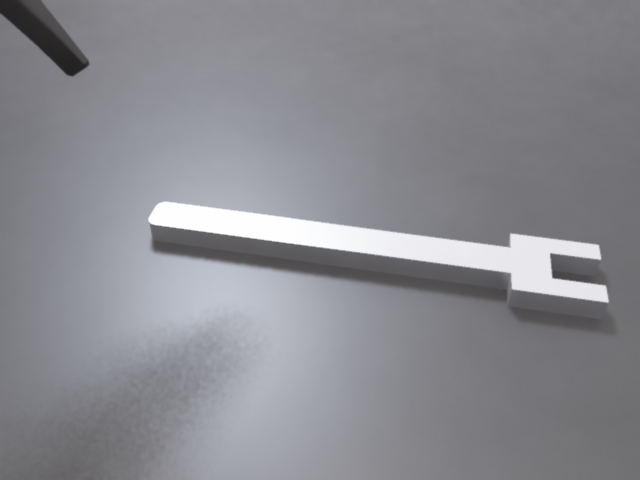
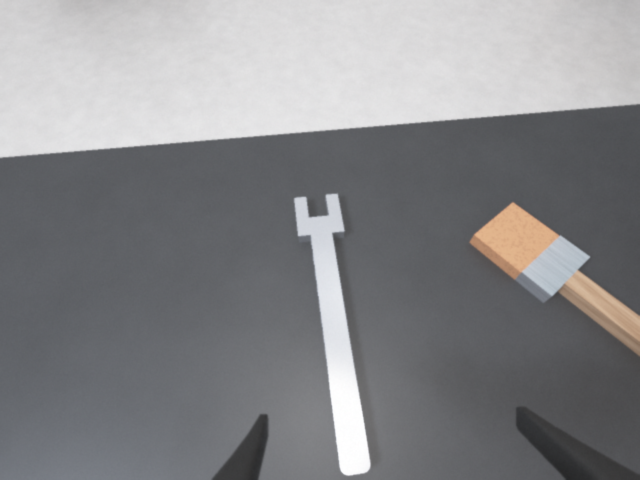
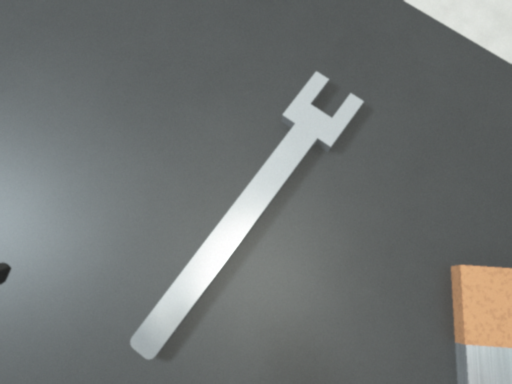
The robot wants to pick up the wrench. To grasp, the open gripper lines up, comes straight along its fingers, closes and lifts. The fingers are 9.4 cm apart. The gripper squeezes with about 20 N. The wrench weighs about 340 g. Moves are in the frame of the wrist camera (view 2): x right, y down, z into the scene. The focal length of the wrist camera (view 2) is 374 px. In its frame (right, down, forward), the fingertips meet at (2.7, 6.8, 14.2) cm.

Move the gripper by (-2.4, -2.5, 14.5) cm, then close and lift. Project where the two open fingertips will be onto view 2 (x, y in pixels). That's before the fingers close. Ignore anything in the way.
(263, 297) and (385, 294)

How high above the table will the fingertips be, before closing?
0.4 cm

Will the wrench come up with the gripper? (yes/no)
yes

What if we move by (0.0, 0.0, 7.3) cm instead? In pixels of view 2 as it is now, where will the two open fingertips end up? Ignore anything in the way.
(285, 361) and (449, 357)

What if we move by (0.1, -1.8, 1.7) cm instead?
(275, 361) and (496, 354)

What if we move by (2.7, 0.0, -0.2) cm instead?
(339, 426) and (589, 419)

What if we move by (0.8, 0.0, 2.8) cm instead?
(294, 393) and (501, 387)
